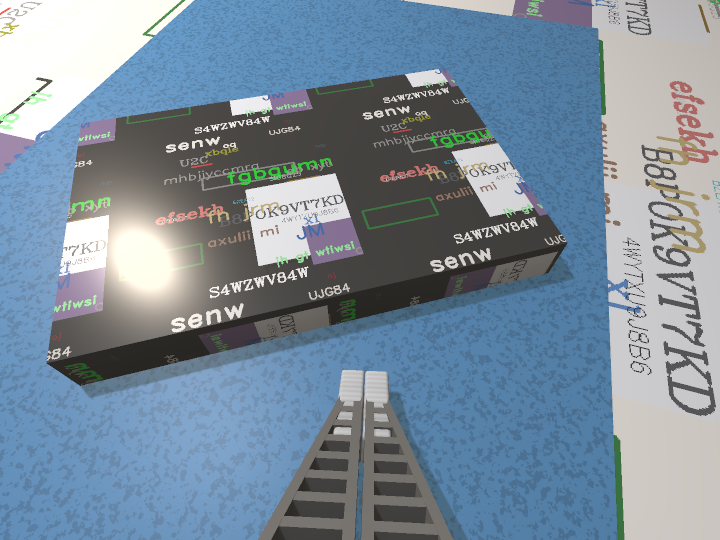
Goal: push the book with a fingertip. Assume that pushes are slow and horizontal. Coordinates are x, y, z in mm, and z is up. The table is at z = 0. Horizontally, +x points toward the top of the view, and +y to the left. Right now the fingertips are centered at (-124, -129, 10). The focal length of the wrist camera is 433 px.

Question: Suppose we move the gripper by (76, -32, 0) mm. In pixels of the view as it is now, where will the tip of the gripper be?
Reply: (429, 230)

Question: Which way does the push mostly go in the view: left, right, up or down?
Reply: up

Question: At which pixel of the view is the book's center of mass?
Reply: (300, 193)

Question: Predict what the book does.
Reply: It slides, and turns counterclockwise by about 20° (seen from above).
